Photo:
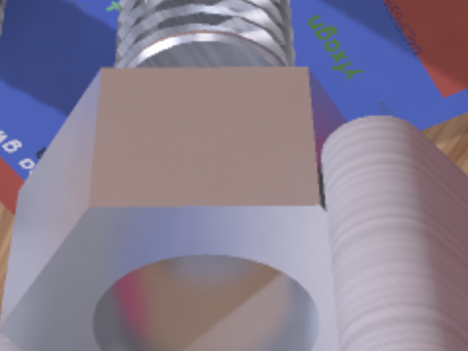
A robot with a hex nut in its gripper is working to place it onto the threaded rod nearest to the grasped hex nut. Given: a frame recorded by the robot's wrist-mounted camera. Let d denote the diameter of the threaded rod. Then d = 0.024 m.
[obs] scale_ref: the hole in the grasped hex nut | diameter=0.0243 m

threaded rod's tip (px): (205, 106)
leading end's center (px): (206, 188)
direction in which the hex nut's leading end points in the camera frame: [0.00, -0.70, 0.72]
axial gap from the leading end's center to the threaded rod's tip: 14.2 mm
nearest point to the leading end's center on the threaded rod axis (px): (205, 188)
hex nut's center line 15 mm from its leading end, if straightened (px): (206, 287)
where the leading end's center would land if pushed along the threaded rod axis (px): (205, 106)
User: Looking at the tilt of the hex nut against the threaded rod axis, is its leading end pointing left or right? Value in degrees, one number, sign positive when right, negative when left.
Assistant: 0.2
